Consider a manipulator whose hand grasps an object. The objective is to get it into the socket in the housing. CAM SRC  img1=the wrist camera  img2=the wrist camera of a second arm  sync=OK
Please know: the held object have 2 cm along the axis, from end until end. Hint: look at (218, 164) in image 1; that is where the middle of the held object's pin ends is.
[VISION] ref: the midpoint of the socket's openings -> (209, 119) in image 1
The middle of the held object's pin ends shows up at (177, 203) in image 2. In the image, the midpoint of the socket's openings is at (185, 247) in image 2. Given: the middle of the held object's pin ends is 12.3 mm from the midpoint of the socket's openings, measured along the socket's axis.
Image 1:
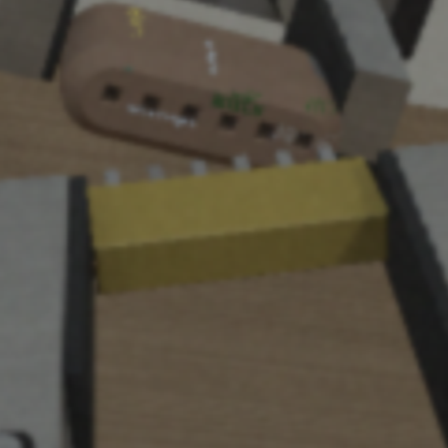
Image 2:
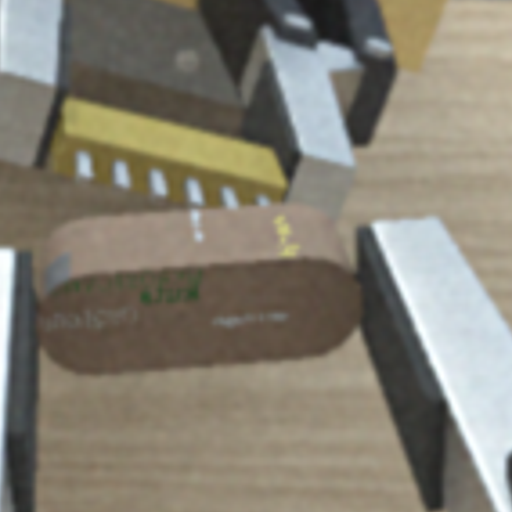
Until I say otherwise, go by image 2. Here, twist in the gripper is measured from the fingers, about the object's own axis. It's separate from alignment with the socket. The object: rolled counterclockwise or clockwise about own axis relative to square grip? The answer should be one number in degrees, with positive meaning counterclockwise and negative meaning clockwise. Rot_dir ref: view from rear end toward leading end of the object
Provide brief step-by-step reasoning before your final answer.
Across its leading end, its midline runs from (78, 179) to (274, 226)
Square in the fingers, that would run from (78, 179) to (274, 226)
So it's rolled about 0°
Final answer: 0
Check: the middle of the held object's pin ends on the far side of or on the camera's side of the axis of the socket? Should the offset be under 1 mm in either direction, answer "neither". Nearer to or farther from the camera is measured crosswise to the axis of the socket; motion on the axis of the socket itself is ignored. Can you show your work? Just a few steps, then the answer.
Image 2: leading end at (177, 203), socket at (185, 247)
Image 1: leading end at (218, 164), socket at (209, 119)
Let g be the gap along the axis, d the offset away from image 2's camera, and s the offset to the right in image 2
s ≈ 0.0 mm
In image 2 it looks 5.8 mm out along the axis: 0.47 g - 0.88 d = 5.8
In image 1 it looks 5.4 mm out along the axis: 0.45 g + 0.74 d - 0.5 s = 5.4
Solving: g = 12.2 mm, d = -0.1 mm
Final answer: neither
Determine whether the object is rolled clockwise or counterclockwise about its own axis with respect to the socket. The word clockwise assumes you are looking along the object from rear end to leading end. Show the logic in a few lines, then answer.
Across its leading end, its midline runs from (78, 179) to (274, 226)
Matched to the socket, that would run from (74, 213) to (279, 194)
So it's rolled about 20° counterclockwise
Final answer: counterclockwise
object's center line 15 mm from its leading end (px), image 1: (237, 229)
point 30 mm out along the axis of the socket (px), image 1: (234, 241)
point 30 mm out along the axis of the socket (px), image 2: (168, 148)
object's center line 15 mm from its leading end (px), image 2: (165, 156)
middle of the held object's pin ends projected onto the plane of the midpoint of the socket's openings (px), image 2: (185, 247)
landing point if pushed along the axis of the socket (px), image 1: (209, 118)
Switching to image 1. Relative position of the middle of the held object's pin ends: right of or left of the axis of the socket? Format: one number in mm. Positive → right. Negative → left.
0.0
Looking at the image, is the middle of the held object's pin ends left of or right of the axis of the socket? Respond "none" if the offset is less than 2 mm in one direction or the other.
none
